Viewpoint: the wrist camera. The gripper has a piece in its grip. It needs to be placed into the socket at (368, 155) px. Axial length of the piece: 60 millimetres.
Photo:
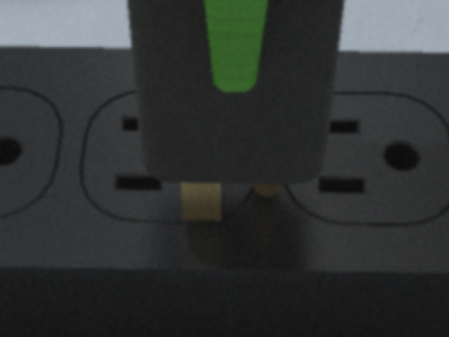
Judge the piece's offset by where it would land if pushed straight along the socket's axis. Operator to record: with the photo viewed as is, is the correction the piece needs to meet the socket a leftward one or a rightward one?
Rightward
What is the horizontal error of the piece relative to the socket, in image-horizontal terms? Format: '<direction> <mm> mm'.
left 23 mm
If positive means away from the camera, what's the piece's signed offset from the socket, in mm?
-10 mm
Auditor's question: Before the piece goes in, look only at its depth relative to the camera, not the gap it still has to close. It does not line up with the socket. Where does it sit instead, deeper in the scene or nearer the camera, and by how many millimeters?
Nearer the camera, 10 mm
